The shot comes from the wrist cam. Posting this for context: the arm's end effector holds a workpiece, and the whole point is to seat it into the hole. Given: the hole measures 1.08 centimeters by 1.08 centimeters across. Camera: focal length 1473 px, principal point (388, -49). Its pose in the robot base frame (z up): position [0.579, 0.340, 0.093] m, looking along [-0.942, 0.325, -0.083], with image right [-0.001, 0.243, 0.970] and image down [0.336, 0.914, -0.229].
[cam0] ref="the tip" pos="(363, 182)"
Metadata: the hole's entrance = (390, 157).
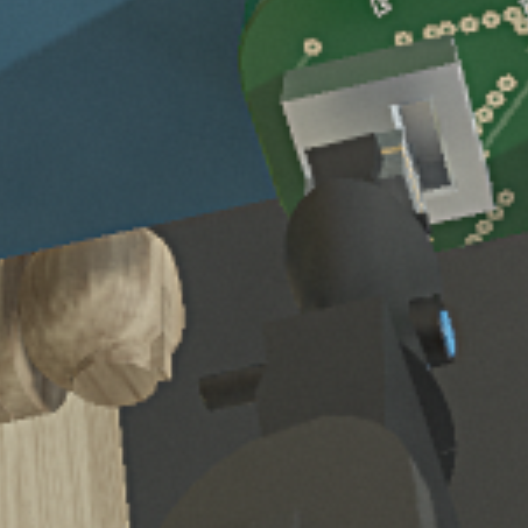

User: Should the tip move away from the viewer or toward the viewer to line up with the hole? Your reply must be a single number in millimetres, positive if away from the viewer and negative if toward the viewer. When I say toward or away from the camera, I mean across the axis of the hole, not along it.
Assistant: +2.2

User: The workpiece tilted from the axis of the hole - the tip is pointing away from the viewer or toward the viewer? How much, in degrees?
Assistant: 0°

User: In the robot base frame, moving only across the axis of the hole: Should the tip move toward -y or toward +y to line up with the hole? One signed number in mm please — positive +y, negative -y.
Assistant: +2.8

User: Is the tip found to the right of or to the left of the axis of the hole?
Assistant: Left

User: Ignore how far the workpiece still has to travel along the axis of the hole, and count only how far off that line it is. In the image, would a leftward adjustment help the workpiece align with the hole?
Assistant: No

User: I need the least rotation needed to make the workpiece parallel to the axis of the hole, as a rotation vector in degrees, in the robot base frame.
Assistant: [0, 0, 0]
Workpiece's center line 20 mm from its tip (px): (364, 310)
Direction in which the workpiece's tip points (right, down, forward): [-0.02, -0.41, 0.91]
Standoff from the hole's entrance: 8.1 mm
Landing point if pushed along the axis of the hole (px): (363, 139)
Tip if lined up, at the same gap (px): (391, 200)
